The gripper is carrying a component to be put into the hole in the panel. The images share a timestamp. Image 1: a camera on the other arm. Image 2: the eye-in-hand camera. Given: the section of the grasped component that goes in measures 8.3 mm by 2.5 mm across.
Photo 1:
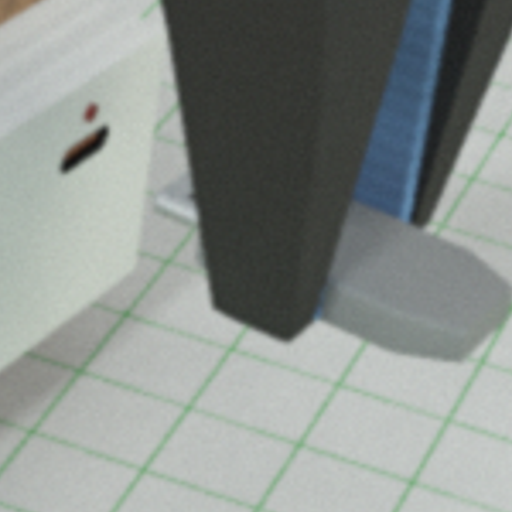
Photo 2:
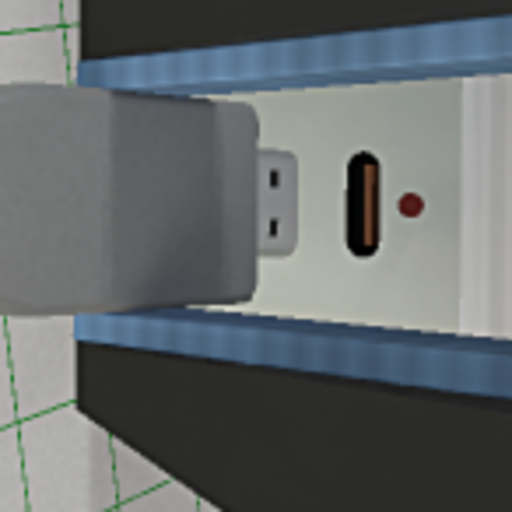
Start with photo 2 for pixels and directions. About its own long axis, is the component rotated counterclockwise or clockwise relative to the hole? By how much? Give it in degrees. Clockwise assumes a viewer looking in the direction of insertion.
0.0 deg
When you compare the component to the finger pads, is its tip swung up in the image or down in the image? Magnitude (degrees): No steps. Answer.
0.1 deg down
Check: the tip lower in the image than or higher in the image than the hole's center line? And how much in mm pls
0.0 mm
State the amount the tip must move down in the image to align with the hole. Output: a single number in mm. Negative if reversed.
0.0
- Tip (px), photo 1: [173, 188]
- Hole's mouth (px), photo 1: [84, 149]
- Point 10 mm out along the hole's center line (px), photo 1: [168, 185]
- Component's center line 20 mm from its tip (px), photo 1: [347, 263]
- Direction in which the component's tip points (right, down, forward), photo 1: [-0.84, -0.36, 0.40]
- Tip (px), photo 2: [285, 203]
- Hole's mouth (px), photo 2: [362, 204]
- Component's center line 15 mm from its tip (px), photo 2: [158, 201]
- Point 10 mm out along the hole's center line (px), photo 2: [291, 203]
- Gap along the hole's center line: 10.7 mm
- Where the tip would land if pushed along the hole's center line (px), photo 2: [362, 204]
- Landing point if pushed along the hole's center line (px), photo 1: [84, 149]
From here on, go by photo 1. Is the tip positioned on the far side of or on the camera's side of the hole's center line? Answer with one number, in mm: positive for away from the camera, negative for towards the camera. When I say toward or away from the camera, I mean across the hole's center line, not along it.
0.0
